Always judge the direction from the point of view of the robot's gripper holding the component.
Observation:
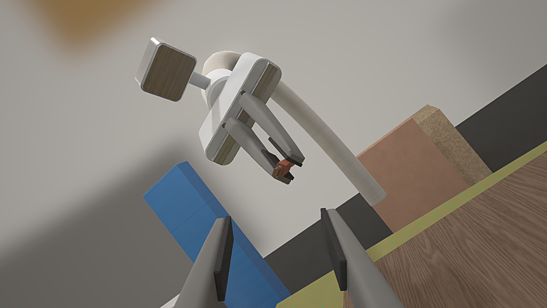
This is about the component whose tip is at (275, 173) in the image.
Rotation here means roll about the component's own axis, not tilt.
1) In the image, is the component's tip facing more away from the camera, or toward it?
toward
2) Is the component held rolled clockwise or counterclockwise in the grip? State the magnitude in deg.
11 deg clockwise
